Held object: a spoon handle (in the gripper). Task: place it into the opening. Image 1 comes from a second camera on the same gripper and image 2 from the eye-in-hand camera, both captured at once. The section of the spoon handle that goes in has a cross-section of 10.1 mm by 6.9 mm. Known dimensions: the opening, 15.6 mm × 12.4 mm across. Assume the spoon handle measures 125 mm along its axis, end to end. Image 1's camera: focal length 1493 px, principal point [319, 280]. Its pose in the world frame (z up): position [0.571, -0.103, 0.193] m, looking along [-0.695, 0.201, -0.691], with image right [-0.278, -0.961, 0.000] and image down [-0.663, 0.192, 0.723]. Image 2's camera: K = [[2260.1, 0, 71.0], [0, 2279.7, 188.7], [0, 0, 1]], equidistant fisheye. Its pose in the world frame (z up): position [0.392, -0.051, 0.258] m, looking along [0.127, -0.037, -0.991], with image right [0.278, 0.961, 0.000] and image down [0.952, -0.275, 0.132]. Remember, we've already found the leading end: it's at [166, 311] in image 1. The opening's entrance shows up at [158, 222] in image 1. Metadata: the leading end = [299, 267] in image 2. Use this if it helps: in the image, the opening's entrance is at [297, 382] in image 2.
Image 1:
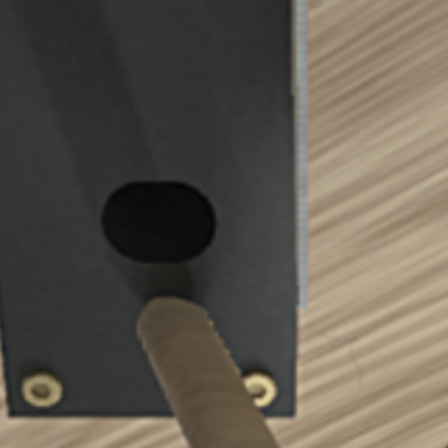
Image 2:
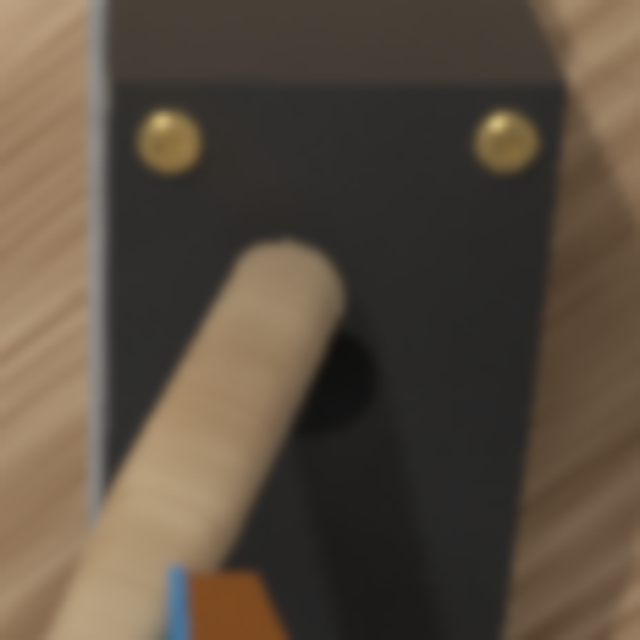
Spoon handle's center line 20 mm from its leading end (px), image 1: [202, 384]
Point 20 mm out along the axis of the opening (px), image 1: [143, 290]
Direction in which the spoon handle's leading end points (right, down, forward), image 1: [-0.32, -0.45, 0.84]
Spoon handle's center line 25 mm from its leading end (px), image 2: [230, 402]
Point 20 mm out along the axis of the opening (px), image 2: [317, 502]
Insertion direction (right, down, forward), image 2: [0.00, -0.45, 0.89]
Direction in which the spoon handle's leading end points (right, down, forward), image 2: [0.32, -0.41, 0.85]
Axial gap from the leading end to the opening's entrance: 1 mm
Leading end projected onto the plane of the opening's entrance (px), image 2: [298, 261]
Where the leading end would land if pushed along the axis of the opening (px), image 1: [167, 307]

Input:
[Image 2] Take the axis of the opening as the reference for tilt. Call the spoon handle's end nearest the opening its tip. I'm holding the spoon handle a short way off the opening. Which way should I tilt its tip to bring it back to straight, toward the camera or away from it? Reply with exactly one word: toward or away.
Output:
toward

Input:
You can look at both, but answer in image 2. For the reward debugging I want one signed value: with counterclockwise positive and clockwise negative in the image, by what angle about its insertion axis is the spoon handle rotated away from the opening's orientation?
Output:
-15°

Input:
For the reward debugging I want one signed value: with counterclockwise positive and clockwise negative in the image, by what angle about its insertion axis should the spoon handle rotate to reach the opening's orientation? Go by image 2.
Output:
15°

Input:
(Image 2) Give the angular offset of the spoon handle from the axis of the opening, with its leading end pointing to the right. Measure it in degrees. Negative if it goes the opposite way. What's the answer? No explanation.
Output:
18

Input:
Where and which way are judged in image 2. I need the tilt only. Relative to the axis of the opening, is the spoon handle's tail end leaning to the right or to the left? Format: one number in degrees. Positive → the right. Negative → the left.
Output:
-18

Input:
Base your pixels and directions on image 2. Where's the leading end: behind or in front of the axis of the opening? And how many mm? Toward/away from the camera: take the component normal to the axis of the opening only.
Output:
13 mm in front

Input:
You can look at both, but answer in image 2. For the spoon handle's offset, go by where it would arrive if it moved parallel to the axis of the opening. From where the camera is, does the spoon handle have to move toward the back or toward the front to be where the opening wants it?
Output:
back

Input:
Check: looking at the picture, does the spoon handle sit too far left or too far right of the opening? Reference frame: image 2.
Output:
Too far right

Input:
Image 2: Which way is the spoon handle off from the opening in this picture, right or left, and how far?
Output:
Right, 2 mm
